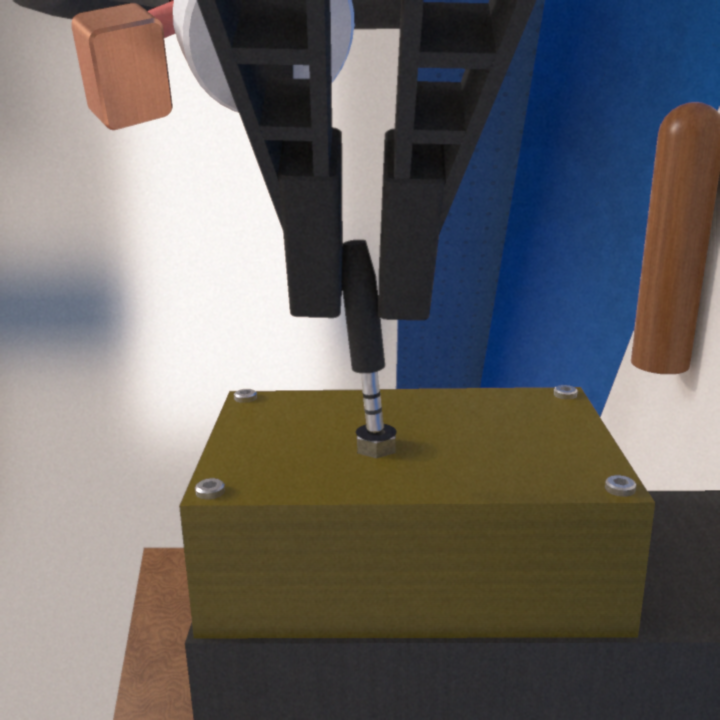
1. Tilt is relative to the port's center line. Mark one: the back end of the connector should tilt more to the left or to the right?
right
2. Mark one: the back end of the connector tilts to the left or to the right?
left
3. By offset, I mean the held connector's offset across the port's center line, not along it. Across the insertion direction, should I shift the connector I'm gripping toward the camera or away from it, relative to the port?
I should shift it away from the camera.
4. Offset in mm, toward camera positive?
20 mm
